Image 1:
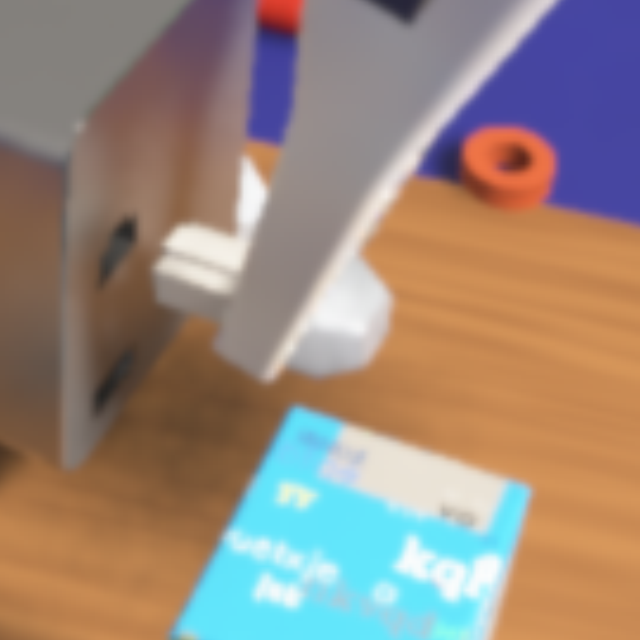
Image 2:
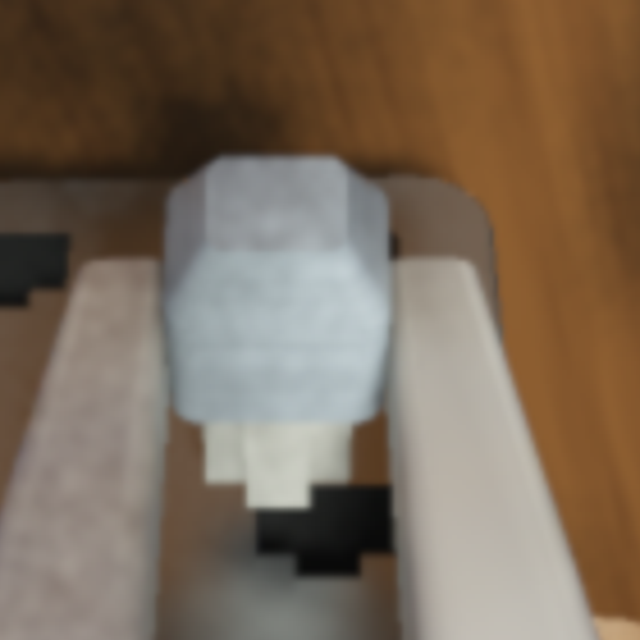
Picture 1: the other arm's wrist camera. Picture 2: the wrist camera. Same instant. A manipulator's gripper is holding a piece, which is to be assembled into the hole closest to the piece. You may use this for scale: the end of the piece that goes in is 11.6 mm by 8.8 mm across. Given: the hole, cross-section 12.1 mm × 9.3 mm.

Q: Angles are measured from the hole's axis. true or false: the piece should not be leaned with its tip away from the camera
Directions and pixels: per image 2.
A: true
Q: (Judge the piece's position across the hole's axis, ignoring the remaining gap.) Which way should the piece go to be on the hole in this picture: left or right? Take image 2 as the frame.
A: right
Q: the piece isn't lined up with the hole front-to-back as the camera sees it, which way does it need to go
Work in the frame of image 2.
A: forward, toward the camera
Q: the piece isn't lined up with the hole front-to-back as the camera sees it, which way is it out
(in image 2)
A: back, away from the camera
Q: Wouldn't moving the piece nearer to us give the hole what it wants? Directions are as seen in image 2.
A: Yes
